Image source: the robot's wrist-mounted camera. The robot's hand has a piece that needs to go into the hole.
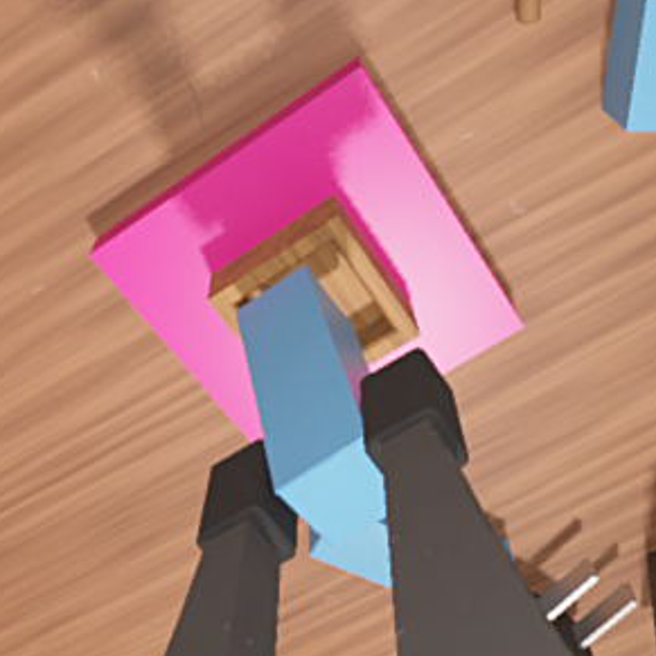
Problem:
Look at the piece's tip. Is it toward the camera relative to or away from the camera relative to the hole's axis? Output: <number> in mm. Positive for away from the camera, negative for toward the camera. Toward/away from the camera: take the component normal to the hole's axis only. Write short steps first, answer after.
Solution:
Tip at [293, 315], hole at [315, 318]
Gap along the axis ≈ 3.8 mm
Pushed straight in, it lands at [293, 306]
Its miss has a component of 13.3 px toward the camera
Scale that way ≈ 5.2 px/mm
Offset = 13.3 / 5.2 = 2.6 mm
Answer: -2.6
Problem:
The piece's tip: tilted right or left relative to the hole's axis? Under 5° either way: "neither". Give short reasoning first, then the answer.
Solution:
Tip at [293, 315]
30 mm back along its center line: [327, 423]
If it were straight, that would be at [296, 408]
The difference has a component of 30.1 px right
At about 6.96 px/mm, that's 30.1 / 6.96 = 4.3 mm
Its rear end leans asin(4.3 / 30) = 8° that way, so its tip points left
Answer: Left
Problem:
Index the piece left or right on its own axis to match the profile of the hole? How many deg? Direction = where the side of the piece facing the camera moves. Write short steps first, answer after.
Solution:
Across its tip, its midline runs from [259, 338] to [328, 292]
Matched to the hole, that would run from [259, 338] to [328, 292]
So it's rolled about 0°
Answer: 0°
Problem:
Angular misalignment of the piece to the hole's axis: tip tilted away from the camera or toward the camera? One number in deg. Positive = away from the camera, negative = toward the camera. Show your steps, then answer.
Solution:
Tip at [293, 315]
30 mm back along its center line: [327, 423]
If it were straight, that would be at [296, 408]
The difference has a component of 19.1 px away from the camera
At about 5.9 px/mm, that's 19.1 / 5.9 = 3.2 mm
Its rear end leans asin(3.2 / 30) = 6° that way, so its tip points toward the camera
Answer: -6
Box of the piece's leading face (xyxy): [234, 263, 350, 364]
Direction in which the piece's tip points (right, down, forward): [-0.19, -0.59, 0.78]
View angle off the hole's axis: 26°
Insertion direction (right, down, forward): [-0.05, -0.51, 0.86]
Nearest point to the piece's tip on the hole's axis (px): [316, 328]
